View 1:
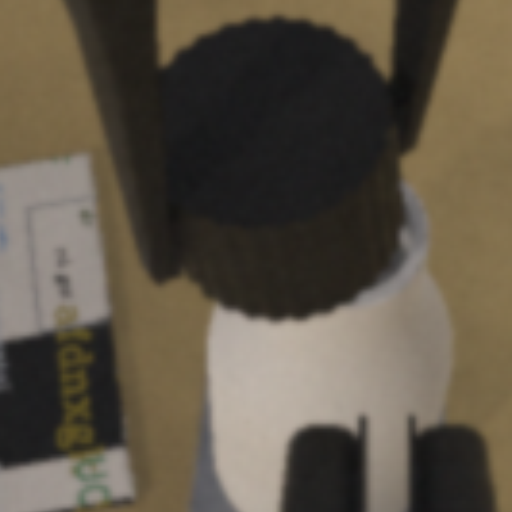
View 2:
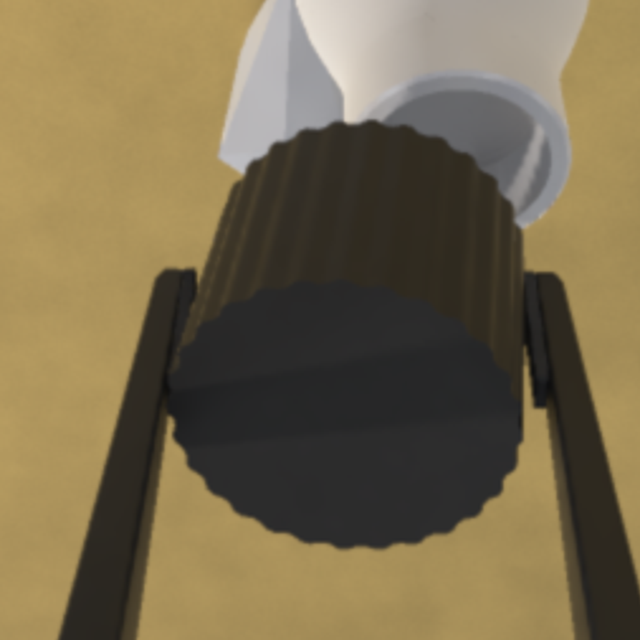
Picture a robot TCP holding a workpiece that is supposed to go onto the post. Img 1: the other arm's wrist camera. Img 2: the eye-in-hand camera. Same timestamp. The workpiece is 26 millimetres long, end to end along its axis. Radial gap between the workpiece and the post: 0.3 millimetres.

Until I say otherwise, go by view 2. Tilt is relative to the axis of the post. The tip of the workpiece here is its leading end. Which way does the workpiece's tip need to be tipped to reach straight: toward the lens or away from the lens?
Toward the lens, by 6°.

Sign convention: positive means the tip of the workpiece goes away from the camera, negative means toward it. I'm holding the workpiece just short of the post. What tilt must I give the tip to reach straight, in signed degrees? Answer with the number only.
-6
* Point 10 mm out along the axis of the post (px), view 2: (461, 224)
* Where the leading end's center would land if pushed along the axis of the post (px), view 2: (370, 167)
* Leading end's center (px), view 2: (370, 249)
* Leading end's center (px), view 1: (288, 218)

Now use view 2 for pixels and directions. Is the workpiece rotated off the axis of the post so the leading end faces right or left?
Right
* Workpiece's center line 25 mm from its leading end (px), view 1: (265, 120)
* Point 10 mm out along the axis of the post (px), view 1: (345, 196)
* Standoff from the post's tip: 13.6 mm
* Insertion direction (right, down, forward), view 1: [-0.06, 0.50, 0.86]
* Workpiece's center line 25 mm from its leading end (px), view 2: (343, 418)
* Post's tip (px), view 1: (342, 229)
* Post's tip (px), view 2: (457, 165)
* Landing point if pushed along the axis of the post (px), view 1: (287, 262)
